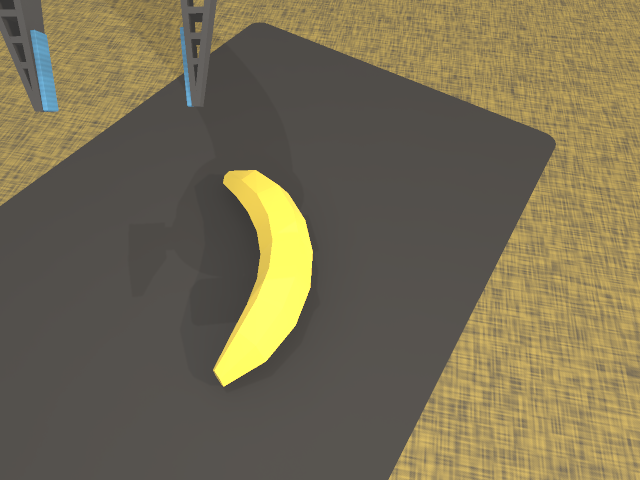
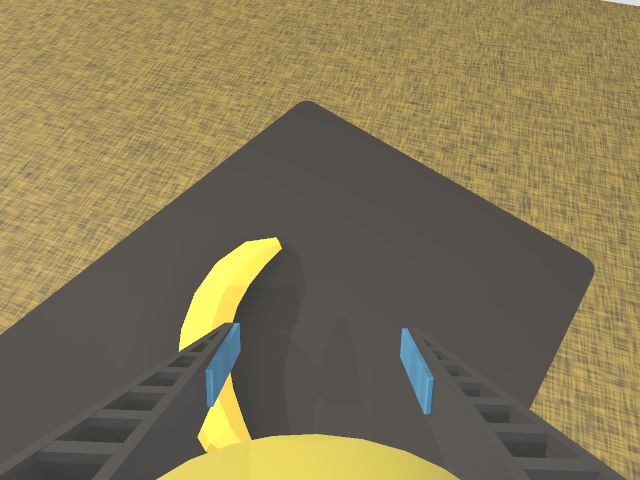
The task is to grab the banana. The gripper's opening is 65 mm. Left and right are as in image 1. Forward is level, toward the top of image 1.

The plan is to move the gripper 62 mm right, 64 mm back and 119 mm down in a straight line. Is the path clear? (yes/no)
no
